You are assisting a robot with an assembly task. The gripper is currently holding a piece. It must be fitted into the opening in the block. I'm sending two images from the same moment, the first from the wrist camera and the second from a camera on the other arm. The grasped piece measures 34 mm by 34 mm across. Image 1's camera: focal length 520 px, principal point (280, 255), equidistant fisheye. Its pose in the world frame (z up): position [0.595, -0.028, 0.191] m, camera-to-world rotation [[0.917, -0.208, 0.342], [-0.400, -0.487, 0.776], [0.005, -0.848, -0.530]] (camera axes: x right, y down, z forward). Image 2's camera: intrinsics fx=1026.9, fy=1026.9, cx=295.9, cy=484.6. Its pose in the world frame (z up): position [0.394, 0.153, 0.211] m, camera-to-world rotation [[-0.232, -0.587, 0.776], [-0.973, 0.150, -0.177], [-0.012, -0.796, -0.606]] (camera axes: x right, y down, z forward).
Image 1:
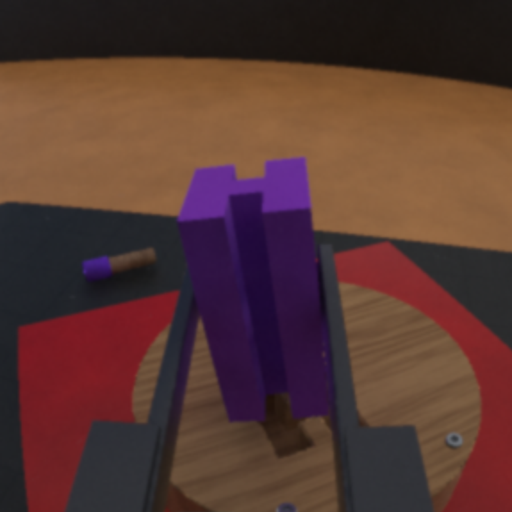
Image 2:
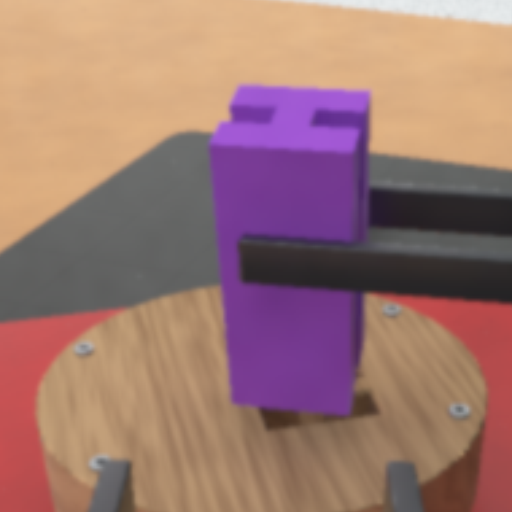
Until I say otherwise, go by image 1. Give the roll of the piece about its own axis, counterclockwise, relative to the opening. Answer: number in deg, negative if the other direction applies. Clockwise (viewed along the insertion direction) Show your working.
Across its tip, its midline runs from (232, 386) to (325, 379)
Matched to the opening, that would run from (235, 400) to (320, 367)
So it's rolled about 23° clockwise
So: -23
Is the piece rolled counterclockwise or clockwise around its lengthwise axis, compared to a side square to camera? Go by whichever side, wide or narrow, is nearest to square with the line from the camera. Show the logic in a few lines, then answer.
Across its tip, its midline runs from (232, 386) to (325, 379)
Square to the camera, that would run from (232, 390) to (324, 375)
So it's rolled about 7° clockwise
So: clockwise
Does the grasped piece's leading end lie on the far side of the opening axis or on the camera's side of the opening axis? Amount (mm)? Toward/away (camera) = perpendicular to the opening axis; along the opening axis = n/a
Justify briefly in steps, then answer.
Image 1: tip at (278, 383), opening at (303, 408)
Image 2: tip at (300, 373), opening at (311, 390)
Let g be the gap along the axis, d the offset away from image 1's camera, and s the offset to the right in image 1
s ≈ -9.3 mm
In image 1 it looks 8.5 mm out along the axis: 0.66 g + 0.75 d + 0.03 s = 8.5
In image 2 it looks -3.5 mm across the axis (right is positive): -0.98 d + 0.2 s = -3.5
Solving: g = 11.4 mm, d = 1.7 mm
So: 1.7 mm to the far side
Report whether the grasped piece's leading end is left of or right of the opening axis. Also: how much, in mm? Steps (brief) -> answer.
Tip at (278, 383), opening at (303, 408)
Gap along the axis ≈ 11.4 mm
Pushed straight in, it lands at (278, 404)
Its miss has a component of 24.8 px left
Scale that way ≈ 2.66 px/mm
Offset = 24.8 / 2.66 = 9.3 mm
So: 9.3 mm left
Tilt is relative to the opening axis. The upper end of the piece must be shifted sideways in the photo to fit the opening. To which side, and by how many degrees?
Right, 7°
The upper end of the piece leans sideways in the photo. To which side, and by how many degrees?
Left, 7°
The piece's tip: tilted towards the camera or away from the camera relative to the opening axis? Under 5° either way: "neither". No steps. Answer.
neither
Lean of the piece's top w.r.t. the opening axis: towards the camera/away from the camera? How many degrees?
1° towards
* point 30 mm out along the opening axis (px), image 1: (306, 349)
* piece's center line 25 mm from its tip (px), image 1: (270, 332)
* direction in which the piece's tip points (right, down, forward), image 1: [0.11, 0.84, 0.53]
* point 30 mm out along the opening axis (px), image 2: (311, 302)
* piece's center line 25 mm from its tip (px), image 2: (298, 301)
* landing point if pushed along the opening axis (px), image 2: (300, 405)
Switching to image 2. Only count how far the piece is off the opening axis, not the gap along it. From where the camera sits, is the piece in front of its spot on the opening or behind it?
in front
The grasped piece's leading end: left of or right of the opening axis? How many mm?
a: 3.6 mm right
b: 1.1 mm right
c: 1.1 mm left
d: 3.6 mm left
d
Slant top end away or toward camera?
away
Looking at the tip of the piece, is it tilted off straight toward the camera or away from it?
Away
